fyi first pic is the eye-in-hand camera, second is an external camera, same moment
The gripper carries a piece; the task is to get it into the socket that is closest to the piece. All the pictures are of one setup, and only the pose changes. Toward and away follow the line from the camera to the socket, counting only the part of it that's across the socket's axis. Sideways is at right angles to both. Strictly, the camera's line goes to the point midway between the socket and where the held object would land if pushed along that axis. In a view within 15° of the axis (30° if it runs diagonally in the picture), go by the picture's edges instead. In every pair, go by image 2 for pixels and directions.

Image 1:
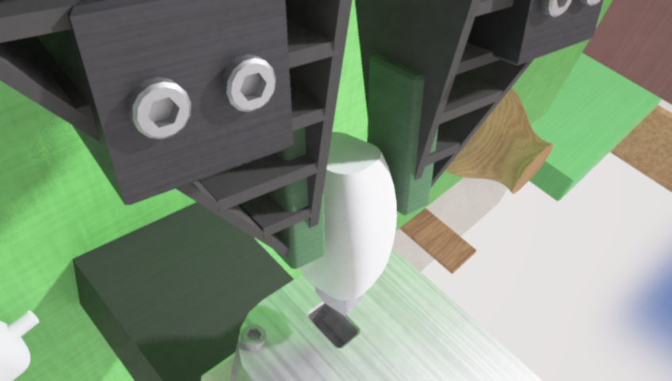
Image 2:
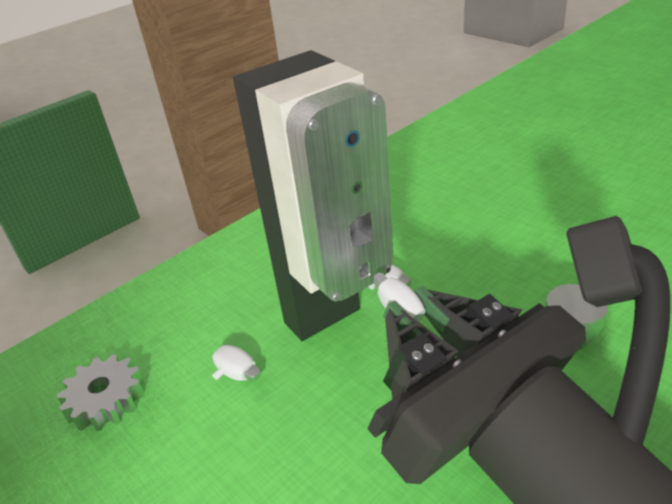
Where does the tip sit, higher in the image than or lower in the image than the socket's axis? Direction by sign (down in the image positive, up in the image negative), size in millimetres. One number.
-1.3
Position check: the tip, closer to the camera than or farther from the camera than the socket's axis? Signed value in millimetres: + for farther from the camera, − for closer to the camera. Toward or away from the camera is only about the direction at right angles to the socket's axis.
0.7
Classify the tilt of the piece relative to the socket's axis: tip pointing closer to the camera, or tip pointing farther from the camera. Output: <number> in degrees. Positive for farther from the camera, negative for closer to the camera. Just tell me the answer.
-15
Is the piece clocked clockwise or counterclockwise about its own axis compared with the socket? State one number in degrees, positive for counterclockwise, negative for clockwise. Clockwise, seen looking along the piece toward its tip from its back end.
3
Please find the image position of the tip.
(376, 277)

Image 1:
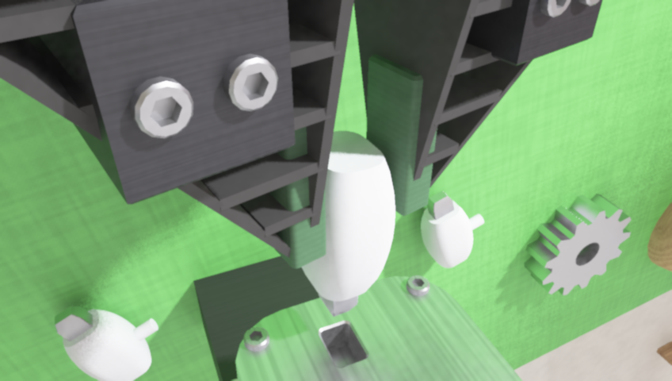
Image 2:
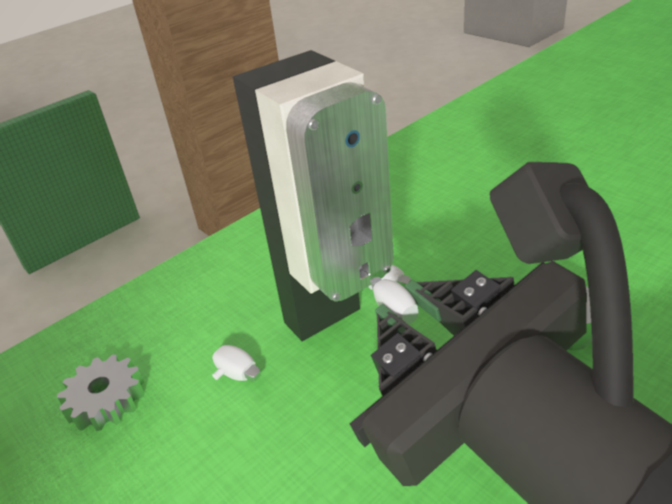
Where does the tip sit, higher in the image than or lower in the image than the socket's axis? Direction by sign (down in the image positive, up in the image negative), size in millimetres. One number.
1.7
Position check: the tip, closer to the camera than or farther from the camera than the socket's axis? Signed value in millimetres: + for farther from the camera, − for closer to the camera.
3.0
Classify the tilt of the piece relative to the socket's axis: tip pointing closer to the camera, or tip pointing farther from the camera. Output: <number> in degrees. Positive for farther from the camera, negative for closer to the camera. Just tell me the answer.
2
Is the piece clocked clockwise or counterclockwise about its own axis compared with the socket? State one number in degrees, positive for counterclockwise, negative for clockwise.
5
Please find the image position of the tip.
(373, 281)
